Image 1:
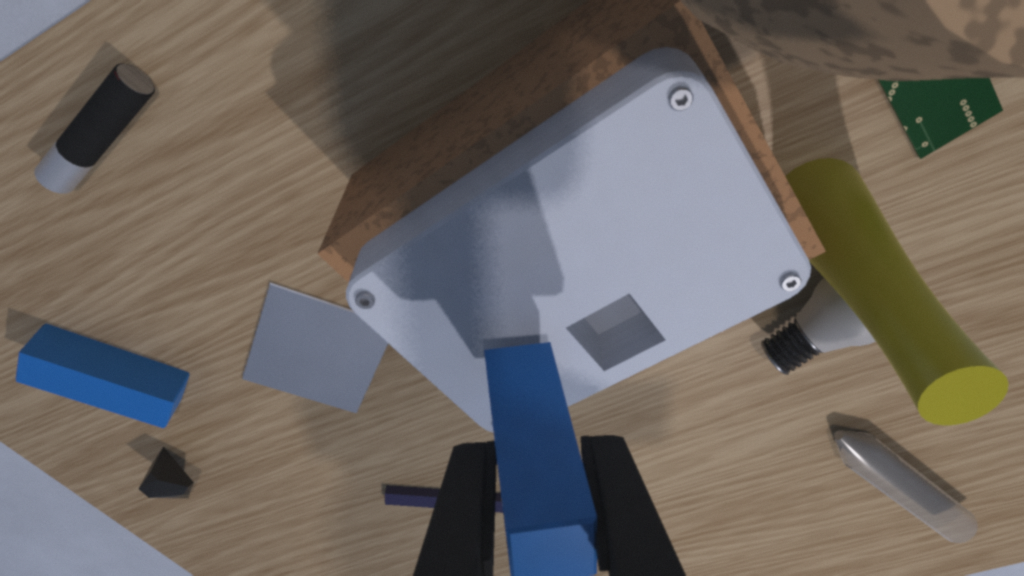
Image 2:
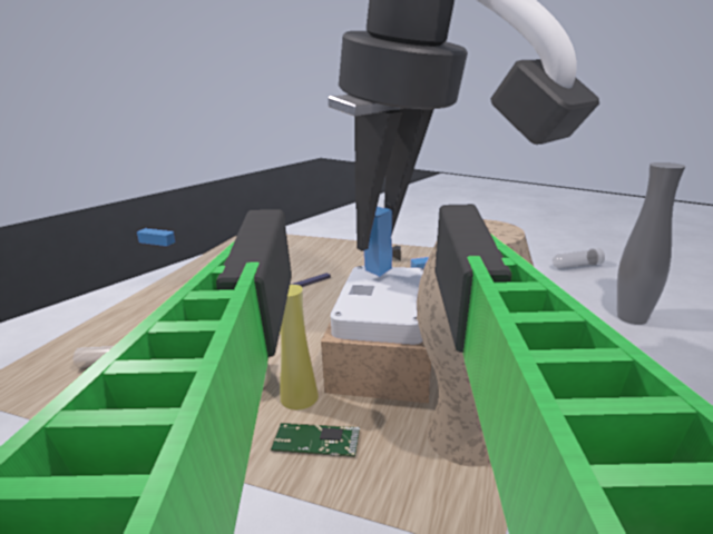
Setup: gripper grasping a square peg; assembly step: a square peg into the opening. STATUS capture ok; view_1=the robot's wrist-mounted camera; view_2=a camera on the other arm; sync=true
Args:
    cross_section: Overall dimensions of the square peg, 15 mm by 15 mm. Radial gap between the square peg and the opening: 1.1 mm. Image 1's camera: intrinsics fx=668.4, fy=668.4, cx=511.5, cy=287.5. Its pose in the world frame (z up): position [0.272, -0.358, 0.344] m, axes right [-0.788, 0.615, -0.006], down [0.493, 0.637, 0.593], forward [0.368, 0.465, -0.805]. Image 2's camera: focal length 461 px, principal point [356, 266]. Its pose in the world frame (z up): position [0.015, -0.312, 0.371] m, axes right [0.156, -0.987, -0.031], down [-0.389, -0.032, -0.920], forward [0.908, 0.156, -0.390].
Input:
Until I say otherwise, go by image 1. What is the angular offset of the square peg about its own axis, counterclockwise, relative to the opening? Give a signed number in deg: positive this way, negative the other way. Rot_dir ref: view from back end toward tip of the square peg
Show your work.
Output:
Across its tip, its midline runs from [489, 373] to [548, 366]
Matched to the opening, that would run from [495, 385] to [543, 354]
So it's rolled about 33° clockwise
Answer: -33
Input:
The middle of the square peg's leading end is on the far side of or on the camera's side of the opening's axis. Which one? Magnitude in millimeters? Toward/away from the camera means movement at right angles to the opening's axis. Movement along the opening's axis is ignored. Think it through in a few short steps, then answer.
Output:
Image 1: tip at [519, 370], opening at [616, 334]
Image 2: tip at [378, 270], opening at [361, 290]
Let g be the gap along the axis, d the offset away from image 1's camera, and s the offset to the right in image 1
s ≈ -23.2 mm
In image 1 it looks 4.4 mm out along the axis: 0.66 g + 0.75 d + 0.08 s = 4.4
In image 2 it looks 13.3 mm across the axis (right is positive): -0.76 d - 0.65 s = 13.3
Solving: g = 6.8 mm, d = 2.3 mm
Answer: Far side, 2.3 mm
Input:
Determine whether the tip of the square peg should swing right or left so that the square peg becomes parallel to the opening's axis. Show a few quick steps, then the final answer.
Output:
Tip at [519, 370]
30 mm back along its center line: [537, 467]
If it were straight, that would be at [519, 477]
The difference has a component of 18.8 px right
At about 5.15 px/mm, that's 18.8 / 5.15 = 3.7 mm
Its back end leans asin(3.7 / 30) = 7° that way, so its tip points left
Answer: Right
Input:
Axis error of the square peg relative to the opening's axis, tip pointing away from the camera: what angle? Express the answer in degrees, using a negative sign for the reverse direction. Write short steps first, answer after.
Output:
Tip at [519, 370]
30 mm back along its center line: [537, 467]
If it were straight, that would be at [519, 477]
The difference has a component of 7.0 px towards the camera
At about 3.33 px/mm, that's 7.0 / 3.33 = 2.1 mm
Its back end leans asin(2.1 / 30) = 4° that way, so its tip points away from the camera
Answer: 4
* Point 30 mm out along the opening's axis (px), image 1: [634, 432]
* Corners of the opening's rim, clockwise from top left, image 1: [565, 327], [629, 293], [666, 340], [604, 371]
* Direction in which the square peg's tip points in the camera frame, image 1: [-0.11, -0.52, 0.85]
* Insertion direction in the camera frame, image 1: [0.01, -0.59, 0.80]
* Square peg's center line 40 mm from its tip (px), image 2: [376, 223]
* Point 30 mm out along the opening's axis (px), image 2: [360, 251]
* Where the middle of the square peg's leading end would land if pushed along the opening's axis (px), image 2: [378, 278]
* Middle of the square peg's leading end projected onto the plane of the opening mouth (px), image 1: [518, 349]
